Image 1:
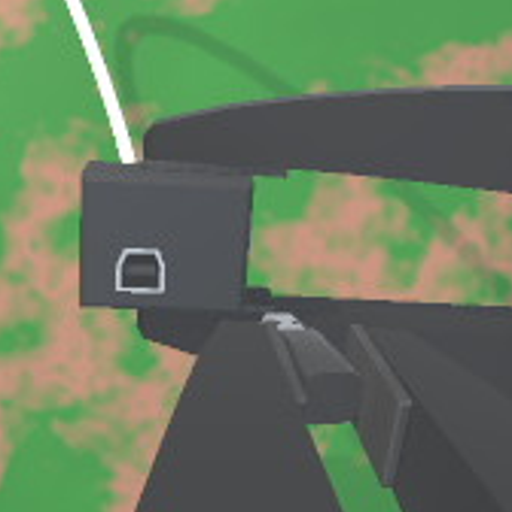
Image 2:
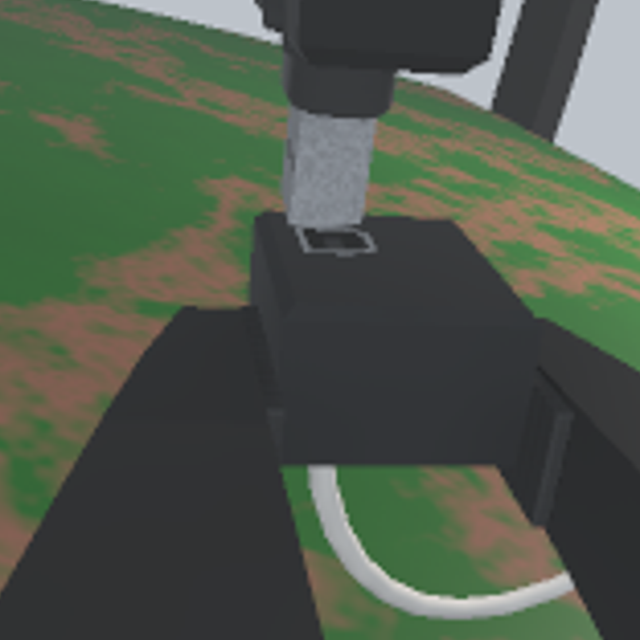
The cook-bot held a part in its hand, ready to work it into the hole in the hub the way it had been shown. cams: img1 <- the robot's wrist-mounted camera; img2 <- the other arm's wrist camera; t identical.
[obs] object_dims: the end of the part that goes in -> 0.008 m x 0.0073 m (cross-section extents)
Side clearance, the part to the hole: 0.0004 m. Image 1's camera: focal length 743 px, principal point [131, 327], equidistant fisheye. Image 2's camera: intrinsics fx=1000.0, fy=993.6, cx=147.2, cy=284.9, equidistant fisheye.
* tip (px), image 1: [276, 329]
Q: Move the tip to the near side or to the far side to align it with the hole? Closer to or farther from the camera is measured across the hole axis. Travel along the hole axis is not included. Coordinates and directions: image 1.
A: near side
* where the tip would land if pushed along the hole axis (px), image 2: [309, 327]
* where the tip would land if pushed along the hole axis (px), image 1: [268, 309]
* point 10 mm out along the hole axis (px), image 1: [139, 284]
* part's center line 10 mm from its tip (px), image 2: [332, 117]
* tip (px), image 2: [320, 211]
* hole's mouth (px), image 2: [336, 240]
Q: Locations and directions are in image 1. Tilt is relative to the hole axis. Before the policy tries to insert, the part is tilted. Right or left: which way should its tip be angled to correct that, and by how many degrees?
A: Right, 8 degrees
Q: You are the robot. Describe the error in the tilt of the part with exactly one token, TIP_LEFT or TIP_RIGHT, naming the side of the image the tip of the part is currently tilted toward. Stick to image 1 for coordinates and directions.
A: TIP_LEFT
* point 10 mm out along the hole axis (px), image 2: [343, 167]
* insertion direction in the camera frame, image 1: [0.04, -0.36, 0.93]
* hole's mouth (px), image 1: [140, 270]
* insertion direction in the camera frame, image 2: [-0.03, 0.93, 0.37]
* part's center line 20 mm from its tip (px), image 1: [306, 368]
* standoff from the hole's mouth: 1.27 cm
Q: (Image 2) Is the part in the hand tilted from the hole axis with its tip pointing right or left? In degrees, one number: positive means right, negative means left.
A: -2
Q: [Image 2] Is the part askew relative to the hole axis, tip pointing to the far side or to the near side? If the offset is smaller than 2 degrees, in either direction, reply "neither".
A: far side
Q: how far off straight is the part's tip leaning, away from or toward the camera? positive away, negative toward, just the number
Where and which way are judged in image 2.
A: +8°
